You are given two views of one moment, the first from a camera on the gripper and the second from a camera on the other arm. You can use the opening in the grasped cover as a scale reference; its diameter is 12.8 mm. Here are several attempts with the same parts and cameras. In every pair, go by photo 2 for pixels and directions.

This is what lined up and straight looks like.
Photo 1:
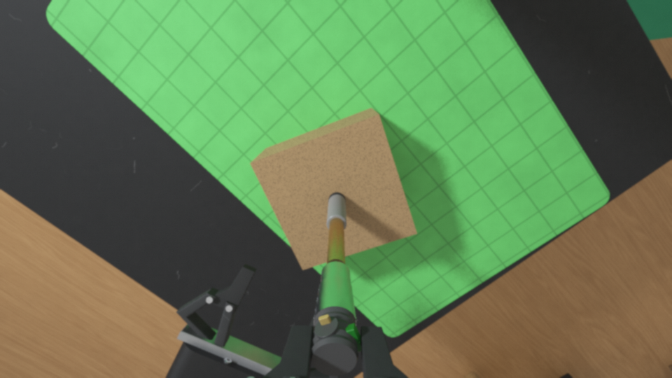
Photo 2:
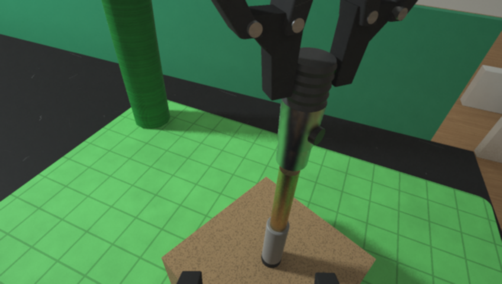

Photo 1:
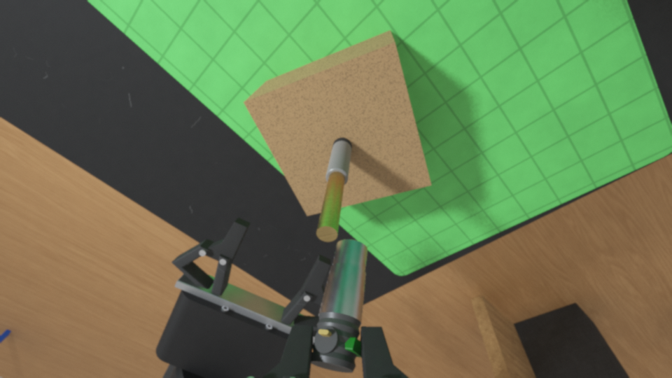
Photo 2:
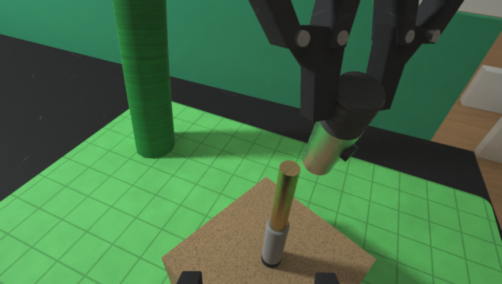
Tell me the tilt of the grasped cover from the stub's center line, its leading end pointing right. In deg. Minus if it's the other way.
-7
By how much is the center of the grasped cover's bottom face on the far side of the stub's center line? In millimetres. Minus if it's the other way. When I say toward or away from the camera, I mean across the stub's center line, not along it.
6.3
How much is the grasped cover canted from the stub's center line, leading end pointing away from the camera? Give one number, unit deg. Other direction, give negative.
15
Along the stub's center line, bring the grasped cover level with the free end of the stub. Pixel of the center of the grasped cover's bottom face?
(316, 166)

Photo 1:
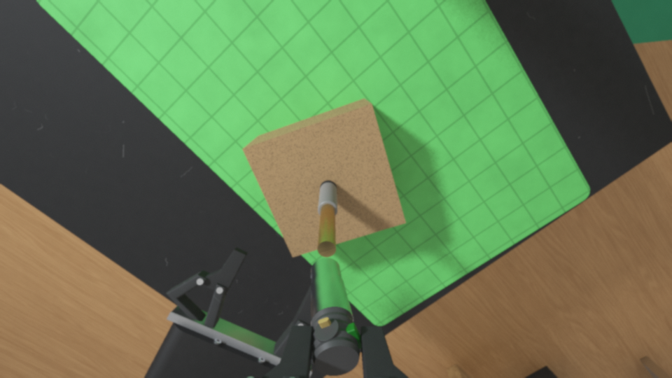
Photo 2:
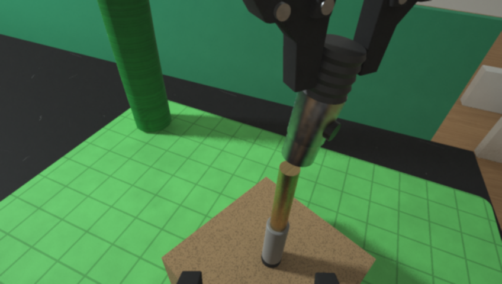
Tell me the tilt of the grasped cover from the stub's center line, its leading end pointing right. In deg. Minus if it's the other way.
-7
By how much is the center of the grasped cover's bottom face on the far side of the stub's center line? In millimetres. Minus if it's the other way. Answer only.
-3.8
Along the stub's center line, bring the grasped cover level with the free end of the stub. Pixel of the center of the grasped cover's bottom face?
(293, 173)
